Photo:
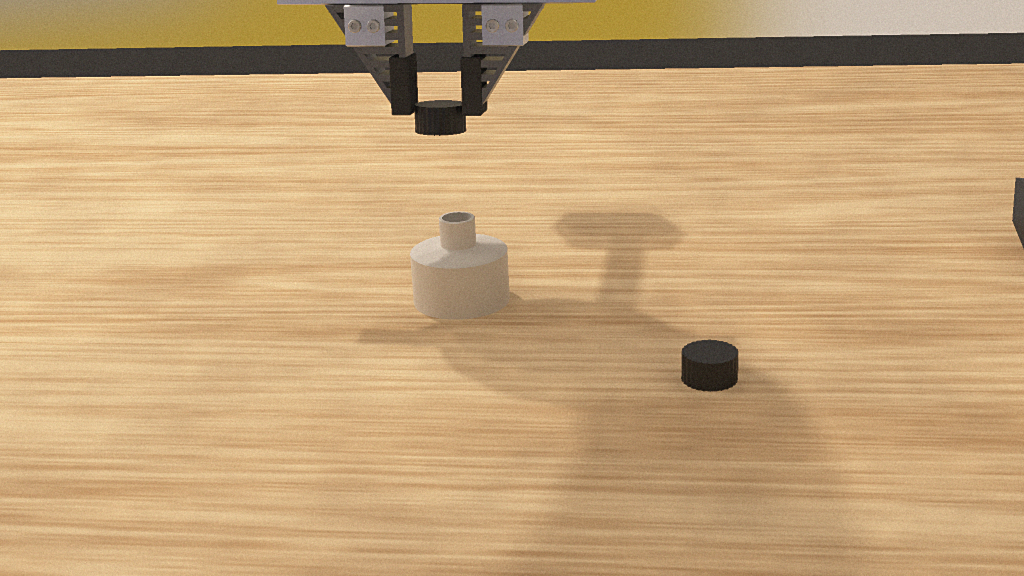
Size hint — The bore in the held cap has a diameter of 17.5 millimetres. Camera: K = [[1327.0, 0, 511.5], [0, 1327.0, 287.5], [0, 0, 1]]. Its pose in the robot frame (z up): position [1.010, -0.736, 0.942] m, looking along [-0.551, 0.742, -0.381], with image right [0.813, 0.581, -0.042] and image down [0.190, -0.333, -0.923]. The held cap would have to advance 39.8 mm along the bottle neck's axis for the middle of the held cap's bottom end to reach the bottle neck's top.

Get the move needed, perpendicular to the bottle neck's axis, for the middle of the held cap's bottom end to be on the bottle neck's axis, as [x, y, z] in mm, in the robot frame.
[2.6, 4.1, 0.0]

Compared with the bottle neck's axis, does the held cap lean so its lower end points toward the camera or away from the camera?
Toward

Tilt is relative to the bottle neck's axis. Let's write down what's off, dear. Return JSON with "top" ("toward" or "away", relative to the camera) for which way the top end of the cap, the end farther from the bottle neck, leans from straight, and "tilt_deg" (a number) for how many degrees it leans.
{"top": "away", "tilt_deg": 5.9}

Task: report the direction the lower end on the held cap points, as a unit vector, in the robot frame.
[0.04, -0.10, -0.99]

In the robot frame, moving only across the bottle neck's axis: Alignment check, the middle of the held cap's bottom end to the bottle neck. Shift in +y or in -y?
+y

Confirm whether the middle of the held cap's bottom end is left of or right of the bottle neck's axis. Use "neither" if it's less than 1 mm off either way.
Left

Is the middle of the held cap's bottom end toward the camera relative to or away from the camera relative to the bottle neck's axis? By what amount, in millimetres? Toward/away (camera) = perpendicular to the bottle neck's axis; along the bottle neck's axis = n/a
Toward, 1.5 mm
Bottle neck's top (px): (456, 217)
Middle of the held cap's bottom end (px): (440, 131)
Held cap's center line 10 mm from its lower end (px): (440, 108)
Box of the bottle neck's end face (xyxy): [438, 211, 474, 223]
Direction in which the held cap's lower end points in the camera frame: [0.01, 0.96, 0.28]
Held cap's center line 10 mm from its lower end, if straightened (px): (439, 108)
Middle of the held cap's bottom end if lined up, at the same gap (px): (451, 129)
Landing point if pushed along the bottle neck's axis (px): (446, 218)
